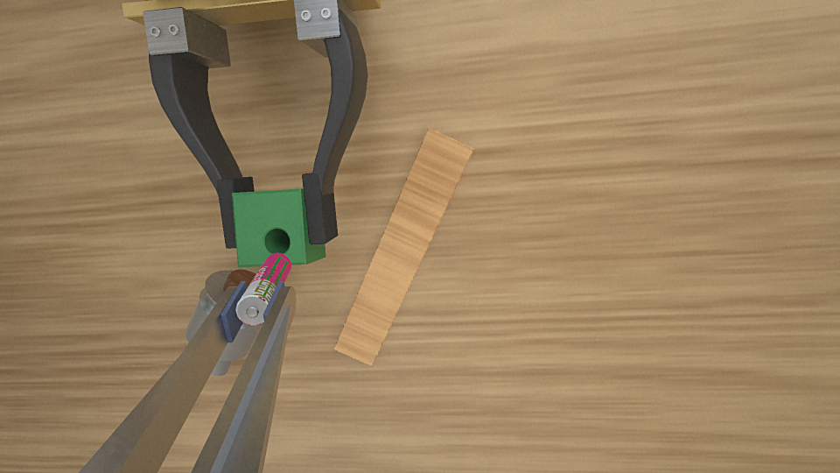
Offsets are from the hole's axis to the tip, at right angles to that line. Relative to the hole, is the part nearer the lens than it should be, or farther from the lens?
Nearer

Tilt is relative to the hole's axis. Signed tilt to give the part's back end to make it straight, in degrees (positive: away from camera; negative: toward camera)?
+9.6°

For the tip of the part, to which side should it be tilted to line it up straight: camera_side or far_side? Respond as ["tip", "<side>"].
["tip", "camera_side"]

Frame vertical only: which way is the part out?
Toward the bottom

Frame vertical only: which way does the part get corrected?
Toward the top

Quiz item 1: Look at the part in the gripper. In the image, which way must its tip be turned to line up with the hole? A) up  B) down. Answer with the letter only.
B

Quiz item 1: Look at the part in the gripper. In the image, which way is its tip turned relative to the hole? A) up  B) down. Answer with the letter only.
A
